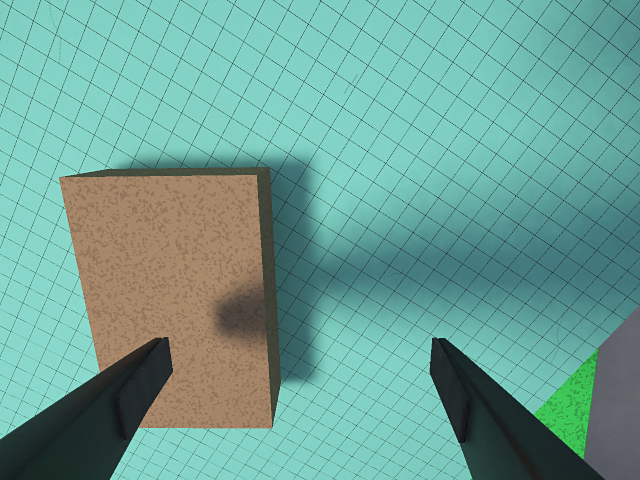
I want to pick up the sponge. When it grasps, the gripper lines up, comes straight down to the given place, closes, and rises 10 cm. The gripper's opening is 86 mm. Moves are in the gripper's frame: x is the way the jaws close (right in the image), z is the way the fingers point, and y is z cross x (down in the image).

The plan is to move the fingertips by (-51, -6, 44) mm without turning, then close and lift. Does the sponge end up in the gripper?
Yes

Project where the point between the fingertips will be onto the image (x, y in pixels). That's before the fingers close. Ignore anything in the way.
(192, 284)

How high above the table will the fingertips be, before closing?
6 mm
